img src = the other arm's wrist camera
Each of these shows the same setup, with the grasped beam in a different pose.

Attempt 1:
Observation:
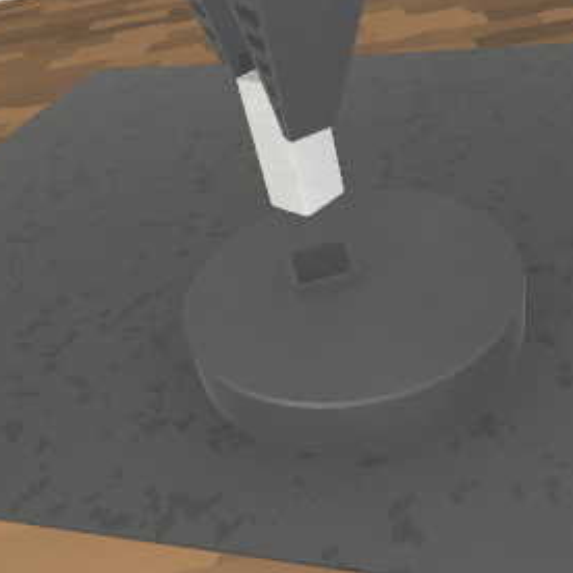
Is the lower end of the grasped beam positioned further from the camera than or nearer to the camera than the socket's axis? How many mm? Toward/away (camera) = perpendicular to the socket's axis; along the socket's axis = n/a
4.7 mm further
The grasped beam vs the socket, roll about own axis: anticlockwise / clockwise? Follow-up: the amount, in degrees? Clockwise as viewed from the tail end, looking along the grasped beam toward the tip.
35 deg anticlockwise
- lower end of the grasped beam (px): [307, 197]

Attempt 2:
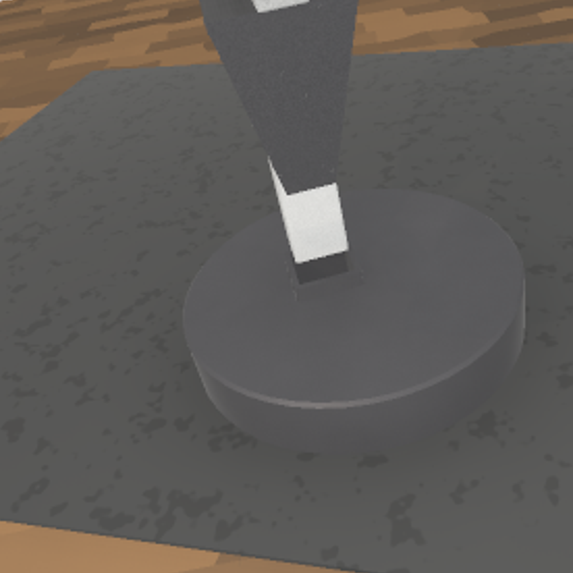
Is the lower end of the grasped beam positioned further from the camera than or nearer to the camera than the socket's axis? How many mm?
0.0 mm
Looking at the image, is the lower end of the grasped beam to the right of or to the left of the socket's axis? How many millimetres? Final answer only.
0.0 mm
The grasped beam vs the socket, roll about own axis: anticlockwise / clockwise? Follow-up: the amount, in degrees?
0 deg
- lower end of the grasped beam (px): [317, 242]

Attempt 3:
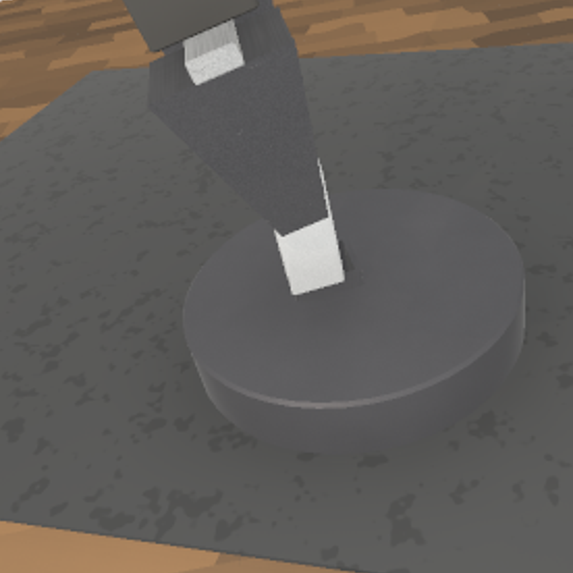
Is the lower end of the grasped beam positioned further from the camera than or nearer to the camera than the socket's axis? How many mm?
6.5 mm nearer
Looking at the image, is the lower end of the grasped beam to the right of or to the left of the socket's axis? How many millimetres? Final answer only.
3.7 mm left
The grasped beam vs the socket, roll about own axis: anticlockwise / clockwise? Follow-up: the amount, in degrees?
0 deg
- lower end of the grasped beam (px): [313, 272]

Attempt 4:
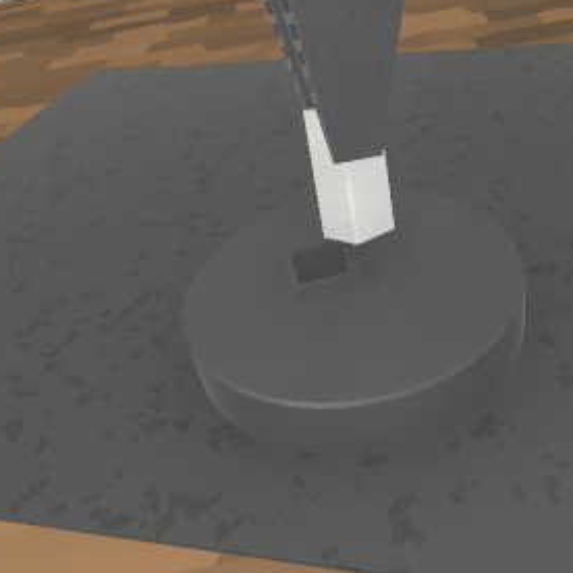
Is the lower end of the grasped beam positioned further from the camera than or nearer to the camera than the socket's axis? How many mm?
3.4 mm further
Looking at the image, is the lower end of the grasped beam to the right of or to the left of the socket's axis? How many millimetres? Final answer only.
16.2 mm right
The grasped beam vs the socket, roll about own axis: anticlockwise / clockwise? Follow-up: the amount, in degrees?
31 deg anticlockwise
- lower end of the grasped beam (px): [359, 232]

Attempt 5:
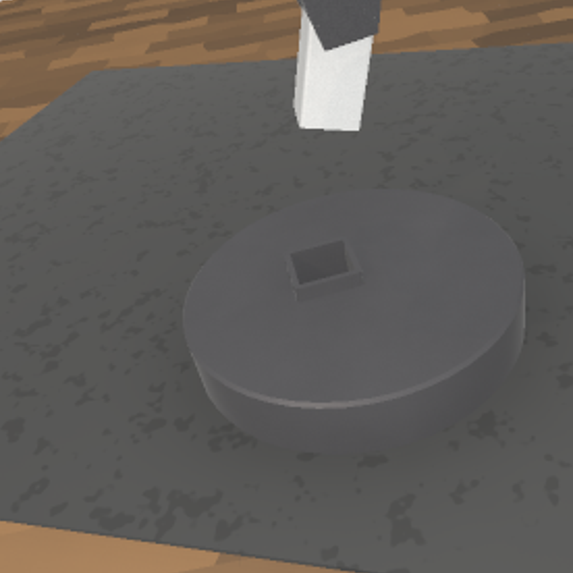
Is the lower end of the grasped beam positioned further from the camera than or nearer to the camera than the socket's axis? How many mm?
1.3 mm further
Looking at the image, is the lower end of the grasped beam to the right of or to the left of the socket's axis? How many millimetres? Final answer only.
11.6 mm right
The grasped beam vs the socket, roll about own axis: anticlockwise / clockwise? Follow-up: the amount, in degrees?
4 deg clockwise
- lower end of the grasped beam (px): [325, 117]

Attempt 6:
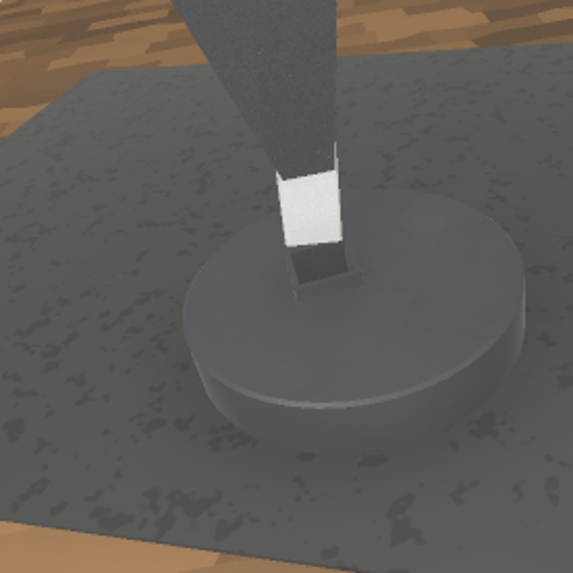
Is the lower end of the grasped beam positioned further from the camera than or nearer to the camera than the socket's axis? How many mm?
4.2 mm nearer
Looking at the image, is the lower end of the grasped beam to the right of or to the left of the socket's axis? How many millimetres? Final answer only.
0.6 mm left
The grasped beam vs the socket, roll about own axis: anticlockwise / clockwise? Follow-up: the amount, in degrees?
8 deg clockwise
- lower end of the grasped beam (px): [312, 226]

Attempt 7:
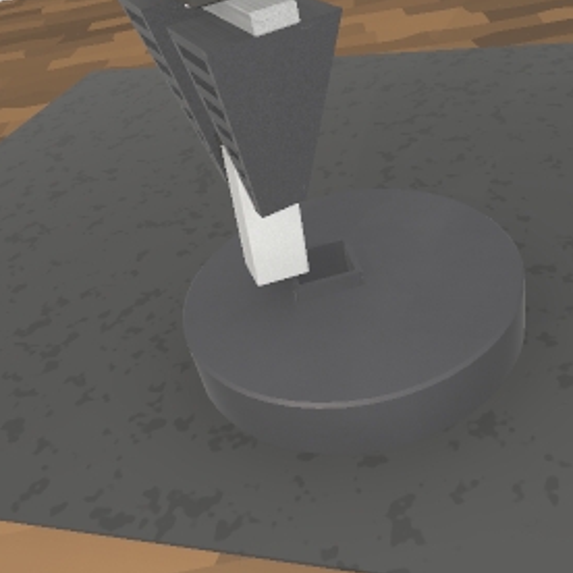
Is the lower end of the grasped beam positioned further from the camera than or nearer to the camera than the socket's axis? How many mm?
0.4 mm nearer
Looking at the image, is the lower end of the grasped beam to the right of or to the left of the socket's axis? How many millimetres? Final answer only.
17.0 mm left
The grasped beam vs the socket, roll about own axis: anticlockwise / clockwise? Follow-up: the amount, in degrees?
8 deg anticlockwise
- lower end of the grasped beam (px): [276, 266]

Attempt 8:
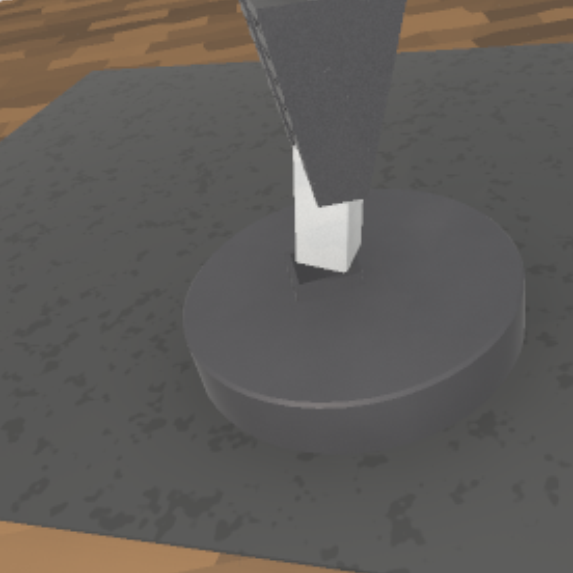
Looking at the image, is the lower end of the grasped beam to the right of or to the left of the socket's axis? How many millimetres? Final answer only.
3.6 mm right
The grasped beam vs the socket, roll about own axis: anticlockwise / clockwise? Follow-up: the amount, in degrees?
31 deg clockwise
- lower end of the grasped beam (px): [329, 251]
